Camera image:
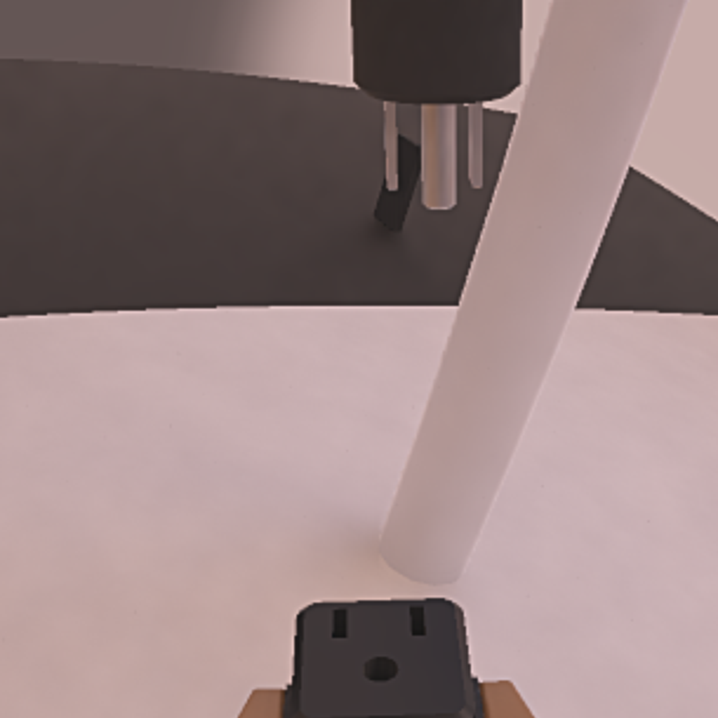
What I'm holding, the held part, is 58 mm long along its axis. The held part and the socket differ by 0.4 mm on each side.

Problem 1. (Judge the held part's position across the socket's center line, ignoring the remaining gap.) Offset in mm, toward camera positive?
-28 mm
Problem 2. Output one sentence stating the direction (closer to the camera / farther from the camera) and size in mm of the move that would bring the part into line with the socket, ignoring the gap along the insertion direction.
Move it 28 mm closer to the camera.
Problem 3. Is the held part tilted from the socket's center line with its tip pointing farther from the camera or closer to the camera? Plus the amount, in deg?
0°
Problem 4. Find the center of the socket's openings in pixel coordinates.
(379, 643)
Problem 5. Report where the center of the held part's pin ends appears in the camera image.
(436, 193)
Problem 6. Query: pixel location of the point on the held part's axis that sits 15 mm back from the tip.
(435, 96)
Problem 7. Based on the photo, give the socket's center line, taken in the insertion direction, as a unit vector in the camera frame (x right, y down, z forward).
[0.04, 0.77, 0.63]
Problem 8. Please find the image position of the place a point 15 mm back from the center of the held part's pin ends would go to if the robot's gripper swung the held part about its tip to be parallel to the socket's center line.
(435, 96)
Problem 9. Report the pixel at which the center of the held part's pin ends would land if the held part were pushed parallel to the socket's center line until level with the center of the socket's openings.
(435, 537)
